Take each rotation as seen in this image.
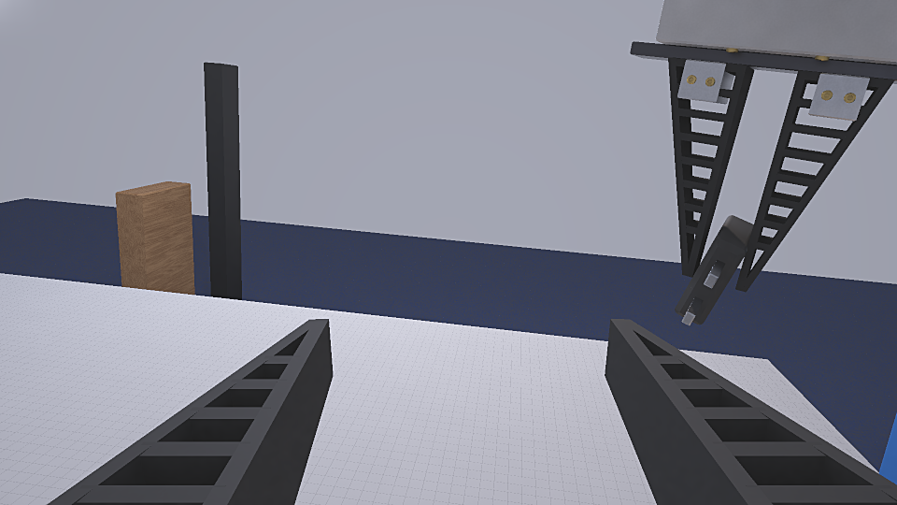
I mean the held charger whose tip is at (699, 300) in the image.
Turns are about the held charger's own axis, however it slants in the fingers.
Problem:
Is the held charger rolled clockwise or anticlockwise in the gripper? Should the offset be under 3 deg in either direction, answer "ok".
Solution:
Clockwise
